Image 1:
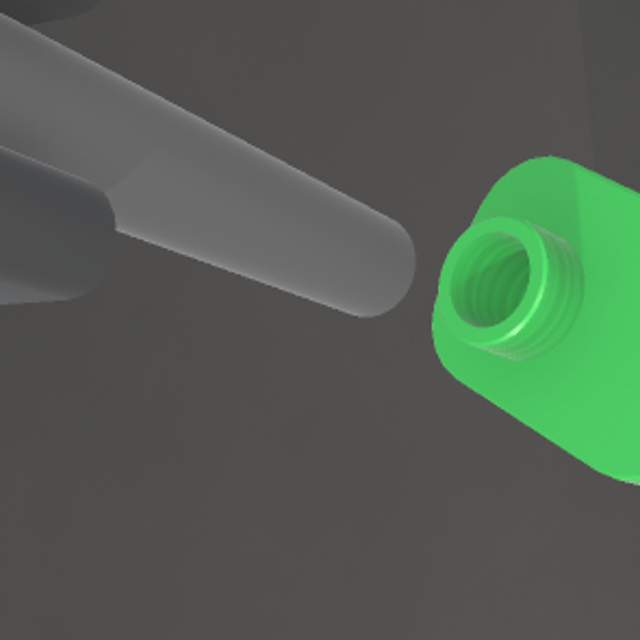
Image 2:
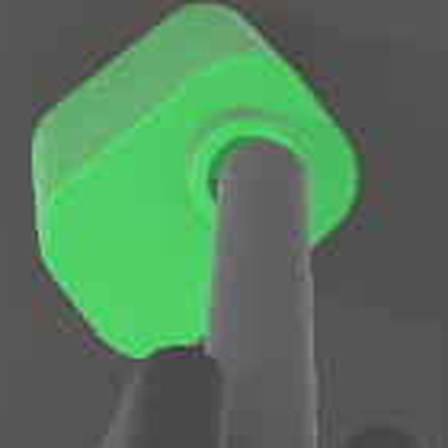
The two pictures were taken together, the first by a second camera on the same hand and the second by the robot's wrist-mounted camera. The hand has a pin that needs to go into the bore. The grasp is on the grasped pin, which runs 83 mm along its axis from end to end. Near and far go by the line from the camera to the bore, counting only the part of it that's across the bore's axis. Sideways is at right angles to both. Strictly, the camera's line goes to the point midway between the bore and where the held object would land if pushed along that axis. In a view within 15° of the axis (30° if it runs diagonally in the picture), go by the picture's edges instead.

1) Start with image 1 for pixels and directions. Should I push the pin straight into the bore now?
No. Tilt the pin's back end 15° farther from the camera, pivoting on its tip. Move the pin 3.6 mm up in the image and 2.2 mm closer to the camera. Then push it straight in.
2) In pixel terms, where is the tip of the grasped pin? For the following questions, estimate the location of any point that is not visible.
(372, 267)
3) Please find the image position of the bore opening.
(489, 279)
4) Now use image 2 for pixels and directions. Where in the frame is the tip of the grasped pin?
(263, 179)
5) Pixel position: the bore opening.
(249, 177)
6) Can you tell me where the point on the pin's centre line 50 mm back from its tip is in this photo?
(256, 427)
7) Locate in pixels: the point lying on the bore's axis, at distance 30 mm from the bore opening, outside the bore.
(290, 245)
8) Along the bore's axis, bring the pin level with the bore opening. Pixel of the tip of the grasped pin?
(242, 147)
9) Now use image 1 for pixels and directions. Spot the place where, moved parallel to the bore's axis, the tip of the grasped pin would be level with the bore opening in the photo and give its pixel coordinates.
(464, 303)
